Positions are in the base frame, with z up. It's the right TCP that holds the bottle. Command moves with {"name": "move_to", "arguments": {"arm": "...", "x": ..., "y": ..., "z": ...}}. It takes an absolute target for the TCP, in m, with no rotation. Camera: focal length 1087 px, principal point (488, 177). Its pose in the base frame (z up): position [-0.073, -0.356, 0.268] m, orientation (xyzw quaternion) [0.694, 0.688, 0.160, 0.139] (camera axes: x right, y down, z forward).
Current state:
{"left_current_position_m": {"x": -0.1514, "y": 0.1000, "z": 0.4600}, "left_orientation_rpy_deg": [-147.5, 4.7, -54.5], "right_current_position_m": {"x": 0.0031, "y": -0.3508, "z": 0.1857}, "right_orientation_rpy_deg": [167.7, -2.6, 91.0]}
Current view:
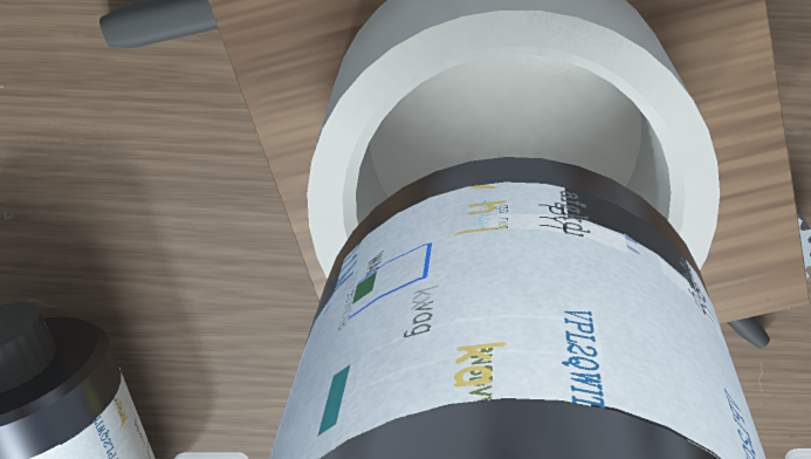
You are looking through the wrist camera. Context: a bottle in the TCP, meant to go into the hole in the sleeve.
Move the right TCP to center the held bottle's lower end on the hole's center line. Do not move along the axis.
{"name": "move_to", "arguments": {"arm": "right", "x": 0.0041, "y": -0.3488, "z": 0.1857}}
